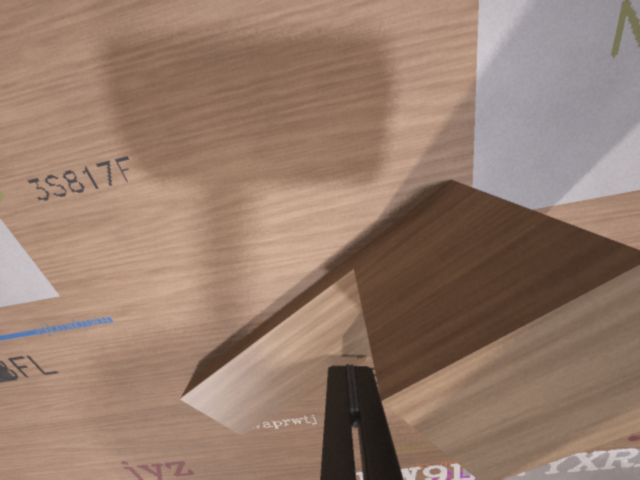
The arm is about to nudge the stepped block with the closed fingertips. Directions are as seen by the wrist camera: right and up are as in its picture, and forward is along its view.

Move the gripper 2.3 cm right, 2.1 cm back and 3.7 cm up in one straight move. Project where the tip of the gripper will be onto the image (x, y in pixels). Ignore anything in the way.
(434, 288)

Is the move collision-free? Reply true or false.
false

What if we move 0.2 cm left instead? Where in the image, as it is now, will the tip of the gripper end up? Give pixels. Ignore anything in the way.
(343, 373)
